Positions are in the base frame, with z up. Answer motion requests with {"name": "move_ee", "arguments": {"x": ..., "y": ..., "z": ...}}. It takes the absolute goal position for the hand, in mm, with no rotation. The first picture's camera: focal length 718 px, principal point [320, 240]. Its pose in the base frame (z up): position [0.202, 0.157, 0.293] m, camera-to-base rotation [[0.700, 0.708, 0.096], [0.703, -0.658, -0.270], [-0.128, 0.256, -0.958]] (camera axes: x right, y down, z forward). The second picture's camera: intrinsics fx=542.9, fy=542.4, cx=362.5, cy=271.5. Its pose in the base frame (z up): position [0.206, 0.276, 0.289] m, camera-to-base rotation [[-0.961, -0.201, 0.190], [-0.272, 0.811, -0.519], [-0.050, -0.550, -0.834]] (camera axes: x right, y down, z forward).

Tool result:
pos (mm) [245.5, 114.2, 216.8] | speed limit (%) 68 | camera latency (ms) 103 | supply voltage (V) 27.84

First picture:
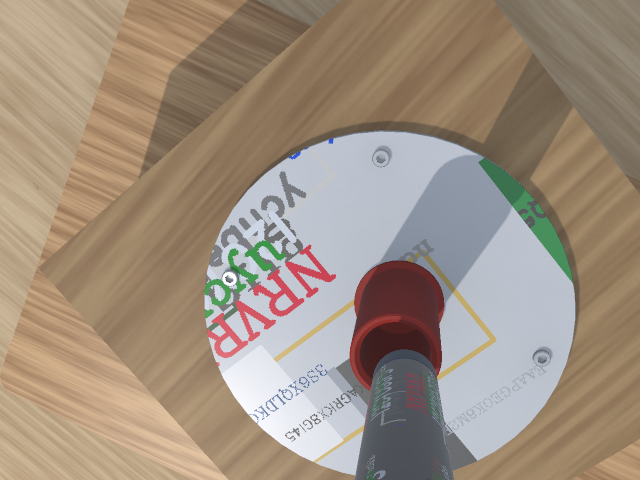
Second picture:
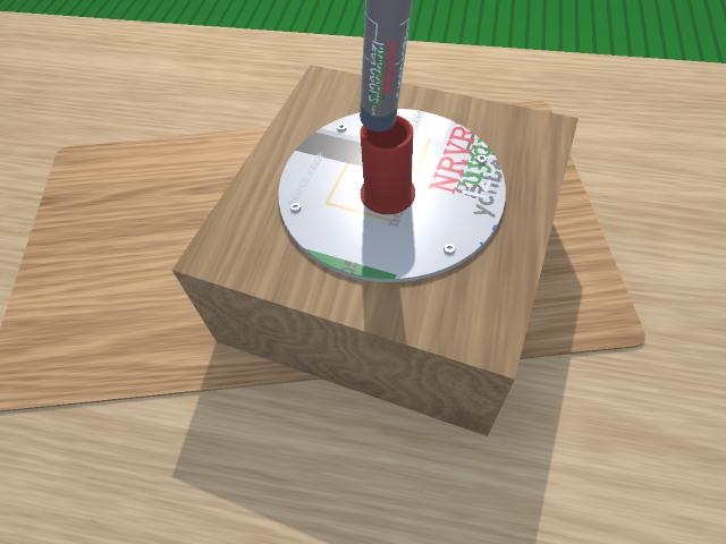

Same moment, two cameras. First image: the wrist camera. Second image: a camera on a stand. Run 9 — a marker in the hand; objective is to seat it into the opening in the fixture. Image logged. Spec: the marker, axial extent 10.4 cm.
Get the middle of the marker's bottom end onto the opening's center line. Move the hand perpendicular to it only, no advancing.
{"name": "move_ee", "arguments": {"x": 241.6, "y": 114.5, "z": 216.8}}

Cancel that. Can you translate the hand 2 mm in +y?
{"name": "move_ee", "arguments": {"x": 245.5, "y": 116.2, "z": 216.8}}
